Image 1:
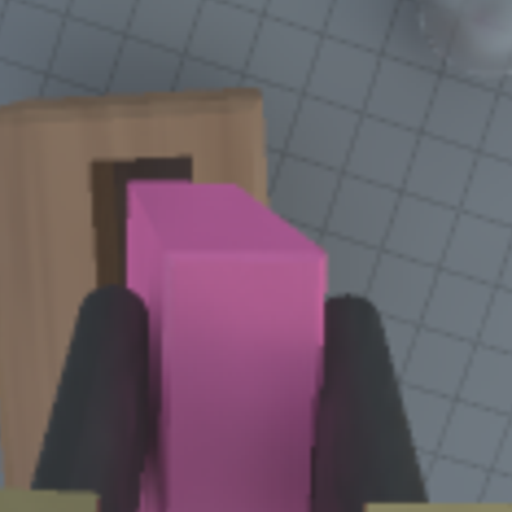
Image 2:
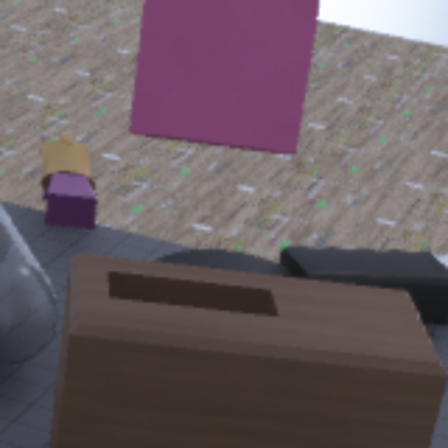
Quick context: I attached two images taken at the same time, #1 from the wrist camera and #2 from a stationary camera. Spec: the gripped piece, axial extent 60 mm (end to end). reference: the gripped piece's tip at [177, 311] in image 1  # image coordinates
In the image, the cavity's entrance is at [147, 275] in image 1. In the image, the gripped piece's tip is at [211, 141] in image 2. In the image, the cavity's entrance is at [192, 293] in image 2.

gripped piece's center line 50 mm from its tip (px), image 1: [225, 415]
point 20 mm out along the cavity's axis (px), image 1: [136, 302]
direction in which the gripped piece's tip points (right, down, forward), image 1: [-0.11, 0.02, 0.99]
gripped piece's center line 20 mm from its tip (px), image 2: [227, 28]
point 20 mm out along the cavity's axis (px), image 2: [208, 193]
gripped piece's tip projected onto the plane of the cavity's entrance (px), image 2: [189, 283]
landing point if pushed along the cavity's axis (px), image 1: [187, 272]

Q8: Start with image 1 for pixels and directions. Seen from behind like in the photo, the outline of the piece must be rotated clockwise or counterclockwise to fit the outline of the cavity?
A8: counterclockwise

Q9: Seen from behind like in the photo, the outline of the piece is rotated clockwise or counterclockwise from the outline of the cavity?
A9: clockwise

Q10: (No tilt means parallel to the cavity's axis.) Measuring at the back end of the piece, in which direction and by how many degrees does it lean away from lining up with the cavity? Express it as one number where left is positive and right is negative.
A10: -7.5°

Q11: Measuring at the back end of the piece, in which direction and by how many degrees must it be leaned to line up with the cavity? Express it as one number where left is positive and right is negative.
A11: +7.5°

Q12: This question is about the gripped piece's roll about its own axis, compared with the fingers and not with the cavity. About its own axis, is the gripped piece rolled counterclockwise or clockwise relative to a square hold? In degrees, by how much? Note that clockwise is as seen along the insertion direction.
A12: counterclockwise, 0.5°

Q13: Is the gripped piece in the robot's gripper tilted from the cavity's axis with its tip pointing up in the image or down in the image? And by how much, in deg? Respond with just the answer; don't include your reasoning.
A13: down, 0.6°

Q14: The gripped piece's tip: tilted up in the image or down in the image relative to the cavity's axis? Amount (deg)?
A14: down, 0.6°

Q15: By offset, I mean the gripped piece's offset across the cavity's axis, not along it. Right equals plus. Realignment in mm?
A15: -5.7 mm

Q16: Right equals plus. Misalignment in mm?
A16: 5.7 mm
